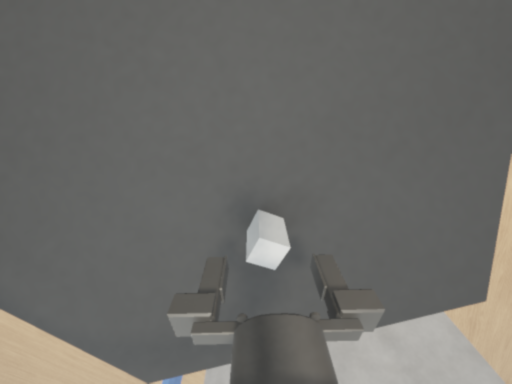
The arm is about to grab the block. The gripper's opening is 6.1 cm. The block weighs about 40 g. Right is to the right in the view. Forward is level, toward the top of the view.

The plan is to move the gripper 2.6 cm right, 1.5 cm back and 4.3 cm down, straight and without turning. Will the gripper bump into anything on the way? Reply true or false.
true

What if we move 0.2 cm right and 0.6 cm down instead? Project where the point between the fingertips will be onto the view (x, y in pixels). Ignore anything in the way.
(271, 255)

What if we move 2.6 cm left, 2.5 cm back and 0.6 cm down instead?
(236, 277)

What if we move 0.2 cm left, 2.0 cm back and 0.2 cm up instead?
(266, 281)

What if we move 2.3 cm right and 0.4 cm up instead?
(302, 265)

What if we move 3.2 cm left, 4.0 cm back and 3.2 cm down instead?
(233, 263)

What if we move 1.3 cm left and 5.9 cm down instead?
(251, 214)

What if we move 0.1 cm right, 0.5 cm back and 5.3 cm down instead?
(266, 221)

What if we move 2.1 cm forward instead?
(270, 239)
